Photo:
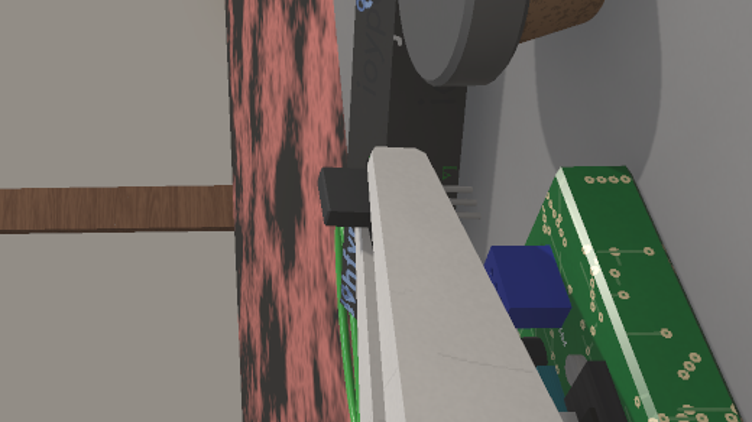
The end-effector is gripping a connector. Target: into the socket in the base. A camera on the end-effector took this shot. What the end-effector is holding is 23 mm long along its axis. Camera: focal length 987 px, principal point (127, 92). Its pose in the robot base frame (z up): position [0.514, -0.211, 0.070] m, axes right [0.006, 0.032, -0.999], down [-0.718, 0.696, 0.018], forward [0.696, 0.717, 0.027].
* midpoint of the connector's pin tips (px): (475, 202)
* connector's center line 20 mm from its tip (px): (344, 196)
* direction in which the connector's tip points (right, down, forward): [1.00, 0.05, 0.03]
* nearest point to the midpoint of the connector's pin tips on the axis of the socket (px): (485, 287)
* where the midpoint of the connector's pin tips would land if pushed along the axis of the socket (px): (485, 202)

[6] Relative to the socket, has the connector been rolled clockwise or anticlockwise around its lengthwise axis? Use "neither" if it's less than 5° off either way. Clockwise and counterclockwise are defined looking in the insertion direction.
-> neither

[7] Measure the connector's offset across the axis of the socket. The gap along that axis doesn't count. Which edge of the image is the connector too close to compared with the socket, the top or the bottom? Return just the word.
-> top

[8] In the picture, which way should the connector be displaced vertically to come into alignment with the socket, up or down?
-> Down

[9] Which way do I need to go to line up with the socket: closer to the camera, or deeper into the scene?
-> Closer to the camera.

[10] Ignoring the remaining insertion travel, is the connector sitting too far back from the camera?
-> Yes.

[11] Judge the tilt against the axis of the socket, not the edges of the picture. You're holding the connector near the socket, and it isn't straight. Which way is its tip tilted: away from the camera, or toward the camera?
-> away

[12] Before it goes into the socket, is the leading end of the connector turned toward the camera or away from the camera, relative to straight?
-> away

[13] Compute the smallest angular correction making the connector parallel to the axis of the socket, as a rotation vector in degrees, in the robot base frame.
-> [-5, 0, 0]

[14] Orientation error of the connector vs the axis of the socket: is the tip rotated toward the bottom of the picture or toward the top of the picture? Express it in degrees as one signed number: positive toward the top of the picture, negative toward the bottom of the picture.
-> -3

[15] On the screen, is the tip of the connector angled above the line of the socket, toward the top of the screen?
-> No

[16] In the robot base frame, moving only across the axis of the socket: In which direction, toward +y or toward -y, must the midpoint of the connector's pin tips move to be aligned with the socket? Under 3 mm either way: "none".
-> +y

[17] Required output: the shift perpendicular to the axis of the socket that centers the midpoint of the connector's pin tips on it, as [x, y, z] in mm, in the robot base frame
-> [-11.4, 5.5, 0.0]
